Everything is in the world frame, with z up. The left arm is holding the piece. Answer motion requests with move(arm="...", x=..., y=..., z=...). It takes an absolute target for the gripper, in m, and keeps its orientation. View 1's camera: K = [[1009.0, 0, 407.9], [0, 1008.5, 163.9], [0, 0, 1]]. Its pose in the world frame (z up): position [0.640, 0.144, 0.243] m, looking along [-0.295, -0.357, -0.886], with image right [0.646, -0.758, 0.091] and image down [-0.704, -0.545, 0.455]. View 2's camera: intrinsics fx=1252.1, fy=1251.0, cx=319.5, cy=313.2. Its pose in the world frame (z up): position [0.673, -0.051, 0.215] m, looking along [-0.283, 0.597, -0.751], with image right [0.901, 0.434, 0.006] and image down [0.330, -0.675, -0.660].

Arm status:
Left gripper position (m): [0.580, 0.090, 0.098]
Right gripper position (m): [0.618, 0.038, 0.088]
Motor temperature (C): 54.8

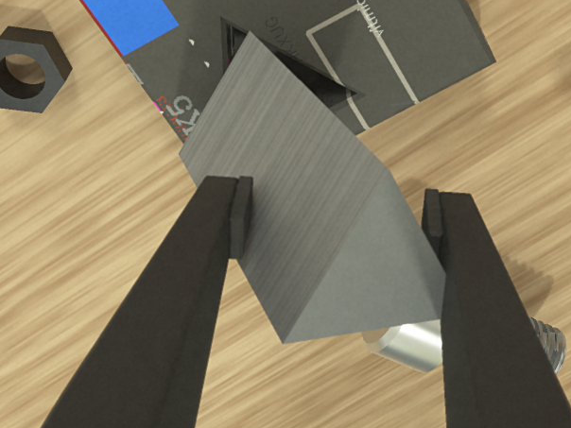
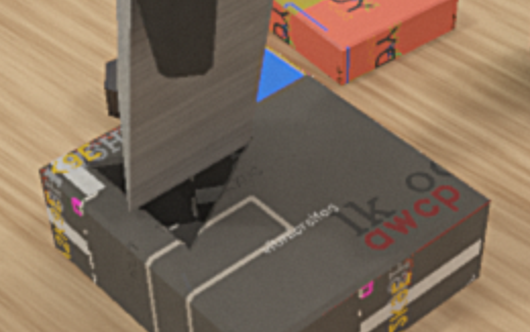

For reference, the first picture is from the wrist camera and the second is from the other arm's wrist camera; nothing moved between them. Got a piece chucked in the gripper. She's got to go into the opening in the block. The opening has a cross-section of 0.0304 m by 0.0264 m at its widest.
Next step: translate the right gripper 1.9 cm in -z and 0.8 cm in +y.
move(arm="right", x=0.618, y=0.046, z=0.069)

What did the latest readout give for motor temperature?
54.8 C

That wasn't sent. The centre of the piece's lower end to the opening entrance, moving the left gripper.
move(arm="left", x=0.584, y=0.087, z=0.093)
